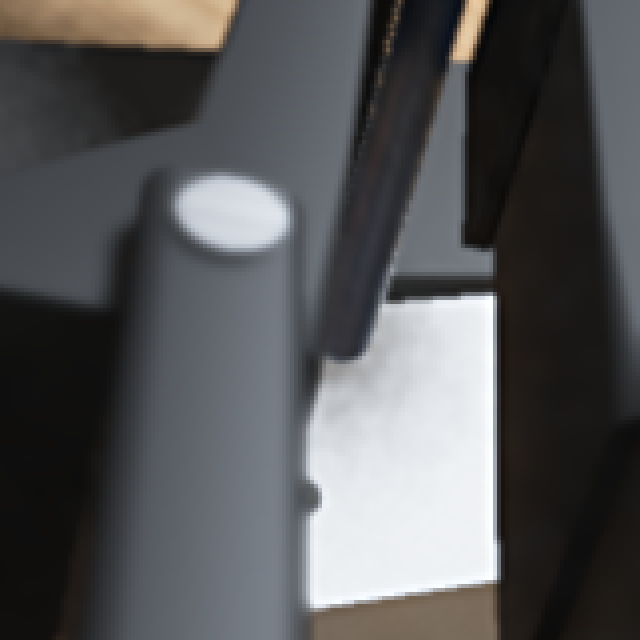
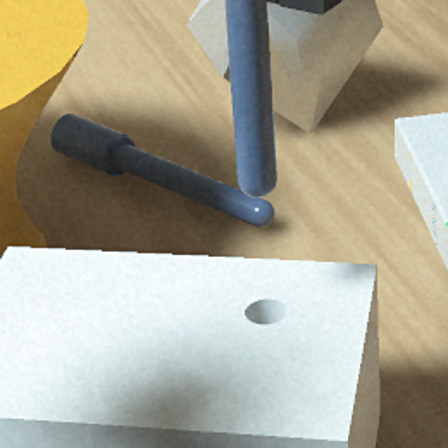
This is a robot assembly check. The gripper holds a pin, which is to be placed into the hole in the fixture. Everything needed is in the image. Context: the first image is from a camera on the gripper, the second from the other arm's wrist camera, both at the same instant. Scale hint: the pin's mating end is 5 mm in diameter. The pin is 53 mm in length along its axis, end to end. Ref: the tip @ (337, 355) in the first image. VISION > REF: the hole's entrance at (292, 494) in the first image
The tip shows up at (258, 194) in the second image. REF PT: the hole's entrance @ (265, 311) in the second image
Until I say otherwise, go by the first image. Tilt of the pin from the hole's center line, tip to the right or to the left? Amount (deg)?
0.0 degrees

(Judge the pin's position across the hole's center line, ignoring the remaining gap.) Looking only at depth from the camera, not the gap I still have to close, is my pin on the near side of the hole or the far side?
It's on the near side.

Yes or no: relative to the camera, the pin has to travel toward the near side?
No

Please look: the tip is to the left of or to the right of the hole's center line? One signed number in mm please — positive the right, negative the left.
0.6

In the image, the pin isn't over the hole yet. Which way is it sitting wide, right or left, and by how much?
Right, 0.6 mm
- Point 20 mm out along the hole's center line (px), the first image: (339, 321)
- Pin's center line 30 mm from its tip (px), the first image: (419, 54)
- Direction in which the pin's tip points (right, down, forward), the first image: [-0.24, 0.86, 0.45]
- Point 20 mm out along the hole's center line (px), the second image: (257, 179)
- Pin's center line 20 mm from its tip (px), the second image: (249, 51)
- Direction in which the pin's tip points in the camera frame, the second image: [0.04, 0.90, 0.44]
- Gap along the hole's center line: 17.2 mm
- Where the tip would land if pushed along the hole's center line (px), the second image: (265, 307)
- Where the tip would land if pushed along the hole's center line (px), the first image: (297, 503)
